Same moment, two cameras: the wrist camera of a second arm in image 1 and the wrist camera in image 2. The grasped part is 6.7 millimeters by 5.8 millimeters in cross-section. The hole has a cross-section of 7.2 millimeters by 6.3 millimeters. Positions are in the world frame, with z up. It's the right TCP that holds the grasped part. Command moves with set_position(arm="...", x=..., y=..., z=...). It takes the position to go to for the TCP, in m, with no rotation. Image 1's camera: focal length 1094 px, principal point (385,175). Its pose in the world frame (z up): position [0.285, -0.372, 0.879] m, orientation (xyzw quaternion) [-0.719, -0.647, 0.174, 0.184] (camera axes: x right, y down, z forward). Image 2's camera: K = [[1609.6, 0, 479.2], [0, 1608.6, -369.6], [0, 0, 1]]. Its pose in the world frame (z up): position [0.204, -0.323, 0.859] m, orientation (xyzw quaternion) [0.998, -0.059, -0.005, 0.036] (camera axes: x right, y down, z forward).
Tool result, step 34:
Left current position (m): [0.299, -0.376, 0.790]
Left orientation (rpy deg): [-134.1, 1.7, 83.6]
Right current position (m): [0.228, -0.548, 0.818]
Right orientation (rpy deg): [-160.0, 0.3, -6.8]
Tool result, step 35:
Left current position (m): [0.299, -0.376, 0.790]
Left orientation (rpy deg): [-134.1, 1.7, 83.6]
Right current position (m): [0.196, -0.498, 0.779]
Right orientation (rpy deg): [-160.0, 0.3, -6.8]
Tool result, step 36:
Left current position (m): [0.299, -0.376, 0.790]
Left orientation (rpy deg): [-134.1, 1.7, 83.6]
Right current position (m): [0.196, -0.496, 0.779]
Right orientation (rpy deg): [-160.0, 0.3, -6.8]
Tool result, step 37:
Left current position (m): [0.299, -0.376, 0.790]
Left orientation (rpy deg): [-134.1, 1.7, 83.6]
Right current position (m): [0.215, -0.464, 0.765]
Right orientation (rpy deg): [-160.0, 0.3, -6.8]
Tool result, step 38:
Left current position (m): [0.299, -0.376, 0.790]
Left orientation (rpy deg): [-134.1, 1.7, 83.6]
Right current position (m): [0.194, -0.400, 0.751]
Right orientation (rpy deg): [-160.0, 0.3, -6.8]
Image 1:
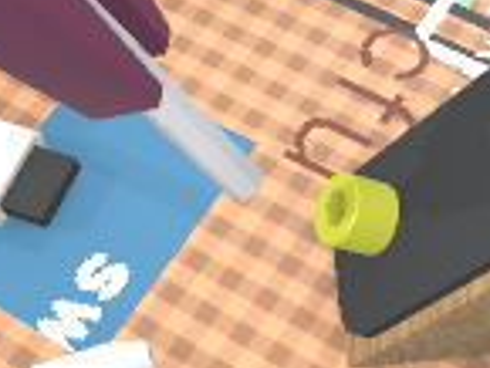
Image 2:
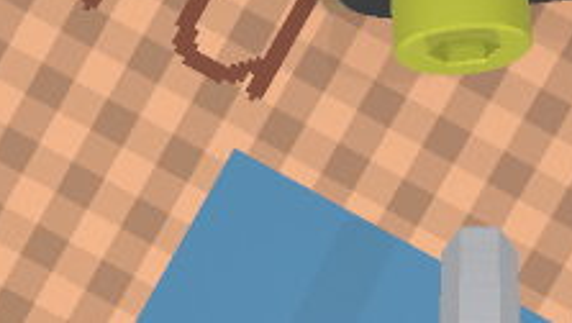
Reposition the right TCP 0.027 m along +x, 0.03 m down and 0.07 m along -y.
set_position(arm="right", x=0.221, y=-0.470, z=0.721)
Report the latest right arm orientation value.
[-160.0, 0.3, -6.8]
